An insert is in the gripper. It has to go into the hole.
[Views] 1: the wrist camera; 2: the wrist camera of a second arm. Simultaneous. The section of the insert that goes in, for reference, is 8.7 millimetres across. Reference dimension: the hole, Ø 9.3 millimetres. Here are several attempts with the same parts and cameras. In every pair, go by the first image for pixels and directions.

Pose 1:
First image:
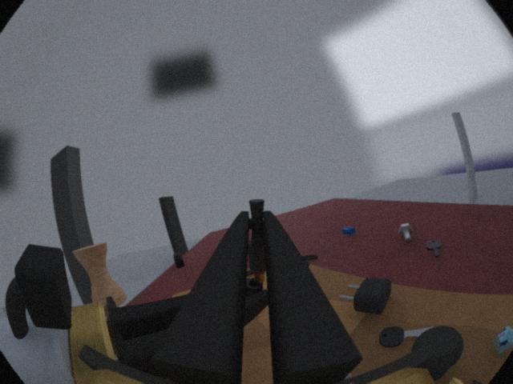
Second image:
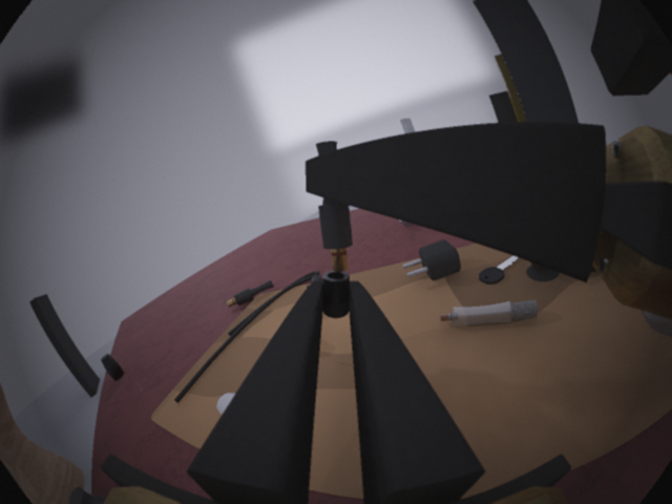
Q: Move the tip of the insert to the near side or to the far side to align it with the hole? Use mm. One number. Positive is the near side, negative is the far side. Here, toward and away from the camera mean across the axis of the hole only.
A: +0.5
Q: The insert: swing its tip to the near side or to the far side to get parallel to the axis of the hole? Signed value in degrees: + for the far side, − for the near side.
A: +7

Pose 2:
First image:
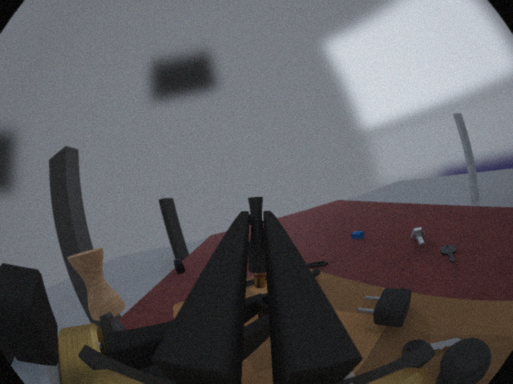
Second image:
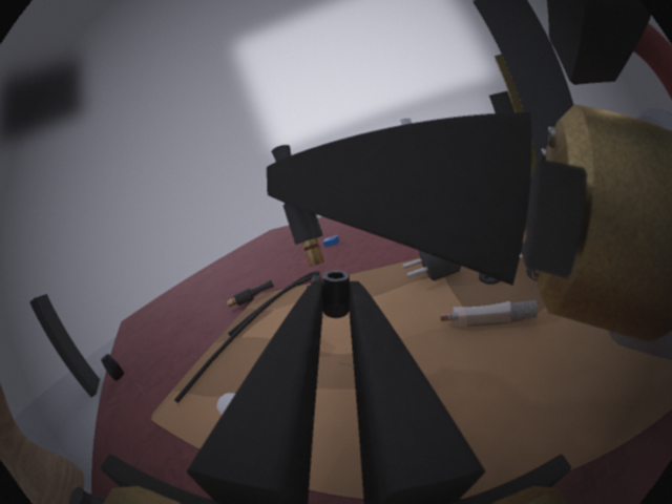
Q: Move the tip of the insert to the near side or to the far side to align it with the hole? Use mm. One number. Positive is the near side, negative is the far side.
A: +8.7
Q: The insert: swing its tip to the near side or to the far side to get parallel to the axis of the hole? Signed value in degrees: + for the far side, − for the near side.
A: +22

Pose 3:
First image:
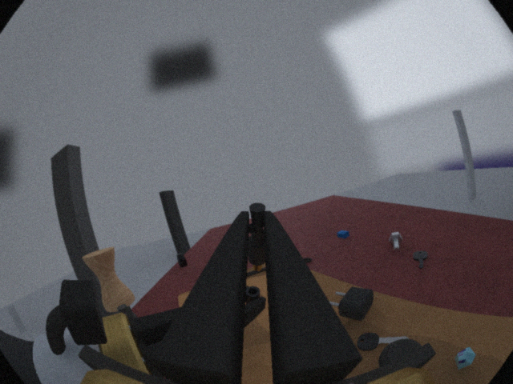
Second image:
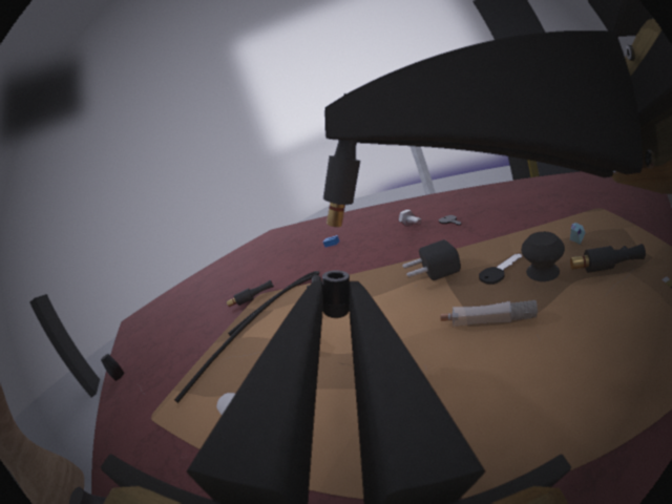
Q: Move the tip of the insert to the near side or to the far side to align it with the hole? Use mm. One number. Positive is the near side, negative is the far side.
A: +5.8
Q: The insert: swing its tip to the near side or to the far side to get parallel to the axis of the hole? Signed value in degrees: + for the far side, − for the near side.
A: -12

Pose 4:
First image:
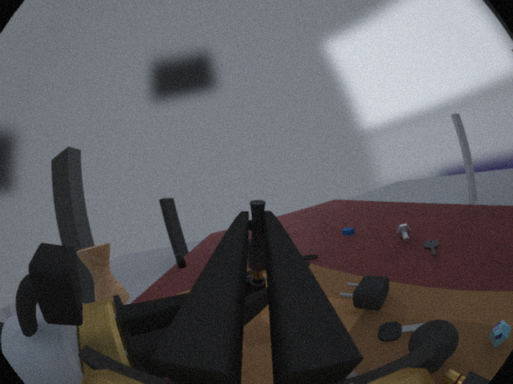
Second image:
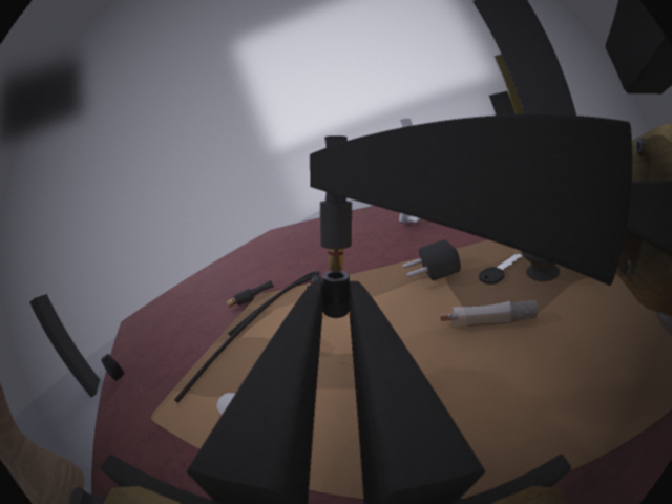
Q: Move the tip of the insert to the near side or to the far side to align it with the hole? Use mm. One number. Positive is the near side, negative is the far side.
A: 0.0
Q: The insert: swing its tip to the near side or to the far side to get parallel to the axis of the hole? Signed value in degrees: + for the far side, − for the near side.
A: 0

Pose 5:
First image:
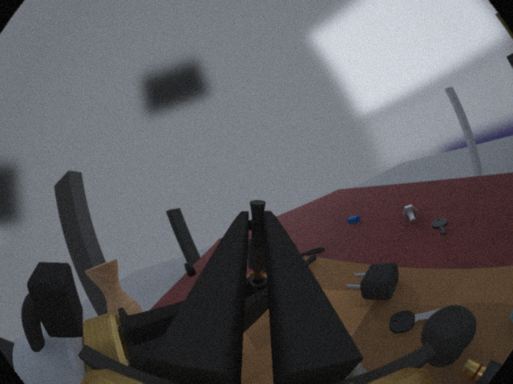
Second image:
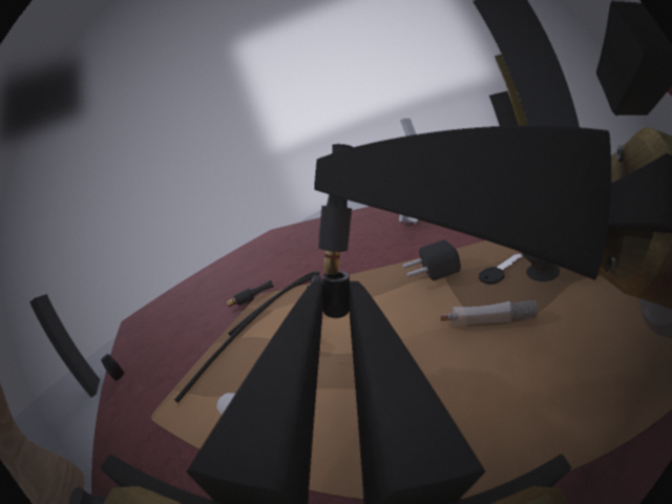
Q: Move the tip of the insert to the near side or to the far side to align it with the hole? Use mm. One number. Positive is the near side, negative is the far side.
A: +3.8
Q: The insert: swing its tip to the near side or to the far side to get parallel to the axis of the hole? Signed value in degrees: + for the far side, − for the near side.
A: -1
